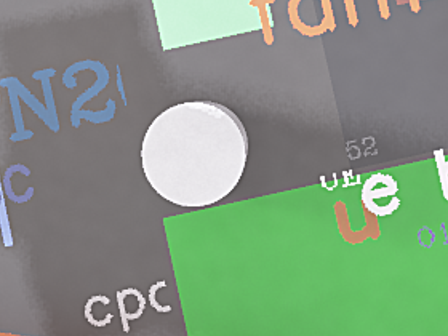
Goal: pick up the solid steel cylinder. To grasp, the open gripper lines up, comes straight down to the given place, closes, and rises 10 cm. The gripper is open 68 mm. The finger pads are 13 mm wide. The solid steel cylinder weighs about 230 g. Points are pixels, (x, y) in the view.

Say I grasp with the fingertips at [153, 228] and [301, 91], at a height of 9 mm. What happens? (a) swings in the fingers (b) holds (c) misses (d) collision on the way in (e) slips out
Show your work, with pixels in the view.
Way in: clear.
The fingers overlap it by 29 mm from their tips.
Width at the pads: 30 mm
Once gripped, the pads press on it head-on.
Weight: about 230 g
Center of mass: [198, 149], 10 mm horizontally from the middle of where it's gripped
The pads can hold that.
Answer: b
